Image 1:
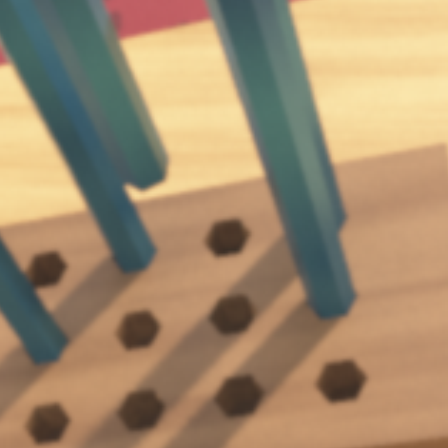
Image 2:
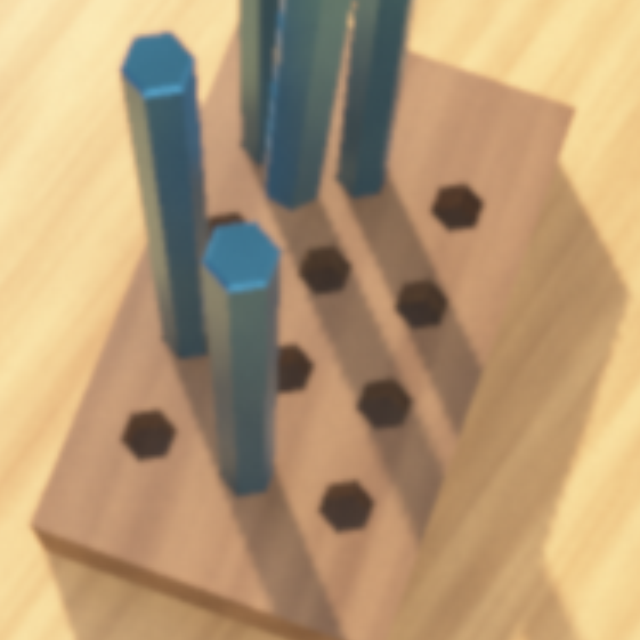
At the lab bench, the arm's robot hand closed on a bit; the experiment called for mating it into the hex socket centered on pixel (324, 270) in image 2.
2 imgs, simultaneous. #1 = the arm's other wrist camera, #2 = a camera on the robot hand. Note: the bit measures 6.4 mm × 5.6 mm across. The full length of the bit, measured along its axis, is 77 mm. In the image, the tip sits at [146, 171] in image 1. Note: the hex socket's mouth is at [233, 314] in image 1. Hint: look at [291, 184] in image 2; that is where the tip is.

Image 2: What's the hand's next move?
Swing the bit's top 2° left, pivoting on its tip. Turn it 20° clockwise, as seen from its top. Shift the bit 4 mm right and 3 mm away from the camera. Then slide it straight in.
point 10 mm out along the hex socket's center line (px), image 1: [217, 278]
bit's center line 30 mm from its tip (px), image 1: [76, 19]
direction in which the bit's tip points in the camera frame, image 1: [0.32, 0.41, 0.85]
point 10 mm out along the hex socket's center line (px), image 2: [327, 239]
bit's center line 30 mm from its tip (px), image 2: [310, 46]
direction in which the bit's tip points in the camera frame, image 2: [-0.05, 0.24, 0.97]
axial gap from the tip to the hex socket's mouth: 31 mm
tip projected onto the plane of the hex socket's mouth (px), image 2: [286, 288]
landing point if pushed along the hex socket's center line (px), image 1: [203, 297]
